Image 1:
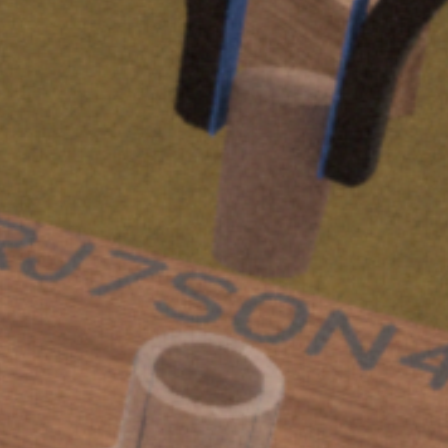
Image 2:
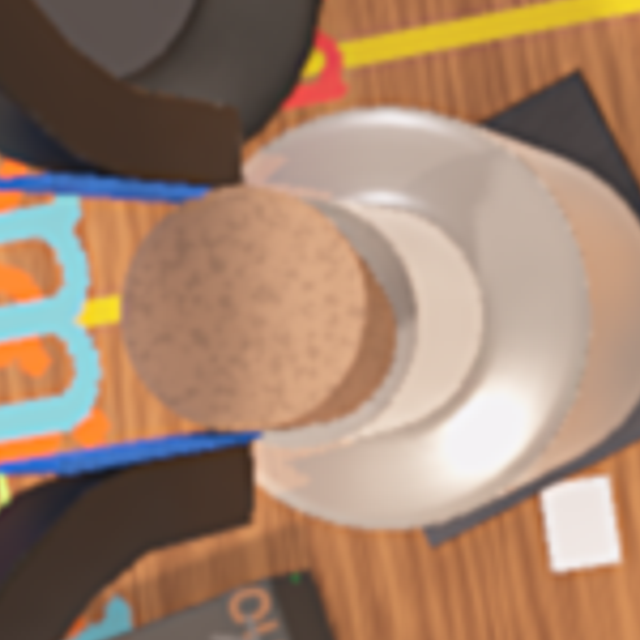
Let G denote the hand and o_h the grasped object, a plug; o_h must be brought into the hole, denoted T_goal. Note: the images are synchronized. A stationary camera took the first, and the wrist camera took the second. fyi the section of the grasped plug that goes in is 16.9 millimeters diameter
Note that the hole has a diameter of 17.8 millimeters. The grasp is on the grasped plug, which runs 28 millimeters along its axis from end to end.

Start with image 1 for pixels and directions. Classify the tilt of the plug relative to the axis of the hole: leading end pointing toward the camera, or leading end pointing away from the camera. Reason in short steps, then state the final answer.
If it were straight, the plug would be seen about 61° from end-on
It's seen about 69° from end-on
Its tail end leans 69 - 61 = 8° away from the camera, so its leading end points toward the camera
=> Toward
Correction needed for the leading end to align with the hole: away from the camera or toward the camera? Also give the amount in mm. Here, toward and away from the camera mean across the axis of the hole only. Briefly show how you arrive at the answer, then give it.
Image 1: leading end at x=260, y=258, hole at x=209, y=373
Image 2: leading end at x=309, y=337, hole at x=295, y=322
Let g be the gap along the axis, d the offset away from image 1's camera, and s the offset to the right in image 1
s ≈ 3.6 mm
In image 1 it looks 19.1 mm out along the axis: 0.84 g + 0.54 d = 19.1
In image 2 it looks -1.1 mm out along the axis: 0.3 g - 0.9 d - 0.32 s = -1.1
Solving: g = 18.8 mm, d = 6.2 mm
=> 6.2 mm toward
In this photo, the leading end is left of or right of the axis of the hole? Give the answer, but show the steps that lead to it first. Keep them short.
Leading end at x=260, y=258, hole at x=209, y=373
Gap along the axis ≈ 18.7 mm
Pushed straight in, it lands at x=236, y=358
Its miss has a component of 22.8 px right
Scale that way ≈ 6.3 px/mm
Offset = 22.8 / 6.3 = 3.6 mm
=> Right
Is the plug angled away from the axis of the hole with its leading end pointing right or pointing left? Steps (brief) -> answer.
Leading end at x=260, y=258
20 mm back along its center line: x=283, y=135
If it were straight, that would be at x=288, y=144
The difference has a component of 6.4 px left
At about 6.74 px/mm, that's 6.4 / 6.74 = 0.9 mm
Its tail end leans asin(0.9 / 20) = 3° that way, so its leading end points right
=> Right
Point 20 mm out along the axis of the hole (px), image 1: x=234, y=266
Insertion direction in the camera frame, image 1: [-0.11, 0.77, 0.62]
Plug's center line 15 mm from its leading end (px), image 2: x=276, y=323
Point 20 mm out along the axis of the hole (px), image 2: x=225, y=326
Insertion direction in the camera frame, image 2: [0.13, 0.02, 0.99]
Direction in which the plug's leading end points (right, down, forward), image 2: [0.01, 0.12, 0.99]
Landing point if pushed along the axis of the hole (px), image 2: x=367, y=332
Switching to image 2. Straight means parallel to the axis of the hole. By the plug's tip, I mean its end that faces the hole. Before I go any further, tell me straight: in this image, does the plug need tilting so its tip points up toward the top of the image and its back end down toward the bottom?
Yes
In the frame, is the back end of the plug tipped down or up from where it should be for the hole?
up
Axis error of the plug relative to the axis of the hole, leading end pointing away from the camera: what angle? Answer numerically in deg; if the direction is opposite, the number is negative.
7
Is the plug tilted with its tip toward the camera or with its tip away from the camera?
It's tilted 7° with its tip away from the camera.
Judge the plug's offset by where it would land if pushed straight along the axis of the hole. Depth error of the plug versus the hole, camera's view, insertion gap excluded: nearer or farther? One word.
nearer
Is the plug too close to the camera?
Yes.
